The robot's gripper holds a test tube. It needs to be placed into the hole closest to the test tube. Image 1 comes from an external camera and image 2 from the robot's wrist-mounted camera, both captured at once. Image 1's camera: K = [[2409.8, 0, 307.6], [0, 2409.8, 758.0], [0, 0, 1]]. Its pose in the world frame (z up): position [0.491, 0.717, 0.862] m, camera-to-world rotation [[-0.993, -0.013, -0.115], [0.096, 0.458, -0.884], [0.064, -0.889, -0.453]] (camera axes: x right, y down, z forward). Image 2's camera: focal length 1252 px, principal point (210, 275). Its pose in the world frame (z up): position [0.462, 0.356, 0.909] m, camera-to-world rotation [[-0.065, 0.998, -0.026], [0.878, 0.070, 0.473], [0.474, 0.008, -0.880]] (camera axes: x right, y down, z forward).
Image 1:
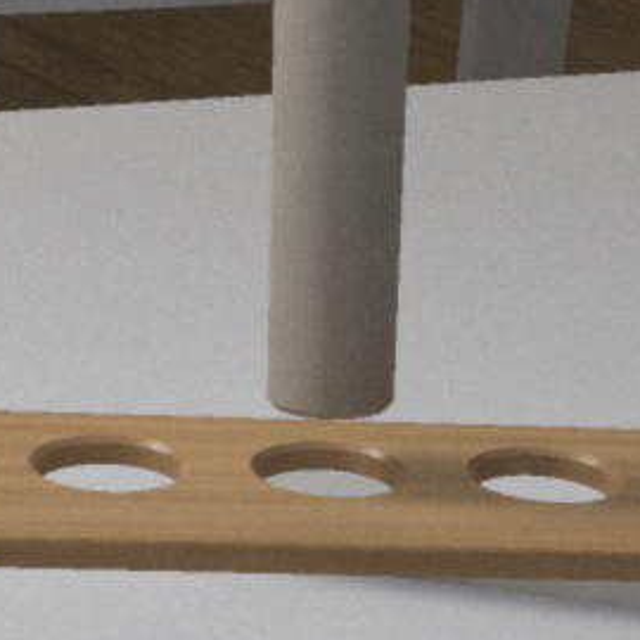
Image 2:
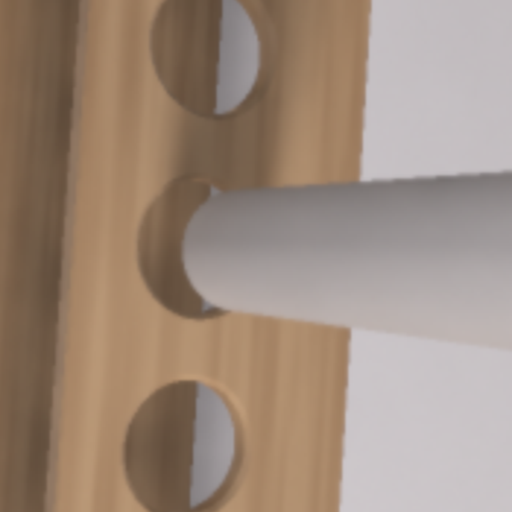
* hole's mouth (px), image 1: (329, 468)
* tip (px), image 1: (330, 404)
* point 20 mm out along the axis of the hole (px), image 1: (340, 312)
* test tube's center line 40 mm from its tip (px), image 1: (340, 69)
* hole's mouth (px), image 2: (202, 246)
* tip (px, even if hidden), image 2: (235, 250)
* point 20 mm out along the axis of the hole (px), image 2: (278, 244)
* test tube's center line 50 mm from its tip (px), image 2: (460, 258)
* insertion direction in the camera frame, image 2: [-0.47, -0.01, 0.88]
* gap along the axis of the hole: 8.4 mm
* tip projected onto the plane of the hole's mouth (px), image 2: (204, 250)
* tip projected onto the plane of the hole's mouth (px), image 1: (325, 469)

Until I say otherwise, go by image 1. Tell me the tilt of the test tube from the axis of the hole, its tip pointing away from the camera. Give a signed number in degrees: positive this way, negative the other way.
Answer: -4

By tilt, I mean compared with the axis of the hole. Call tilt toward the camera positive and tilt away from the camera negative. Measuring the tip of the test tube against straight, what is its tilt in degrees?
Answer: +4°

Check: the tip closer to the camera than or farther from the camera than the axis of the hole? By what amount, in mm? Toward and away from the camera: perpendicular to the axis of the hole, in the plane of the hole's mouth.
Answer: closer, 0.6 mm

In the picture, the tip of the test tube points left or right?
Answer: right

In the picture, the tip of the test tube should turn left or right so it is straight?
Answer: left

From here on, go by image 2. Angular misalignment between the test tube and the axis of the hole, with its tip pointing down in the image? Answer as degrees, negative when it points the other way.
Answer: -1

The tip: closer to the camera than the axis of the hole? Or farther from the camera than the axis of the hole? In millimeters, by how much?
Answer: farther, 0.4 mm
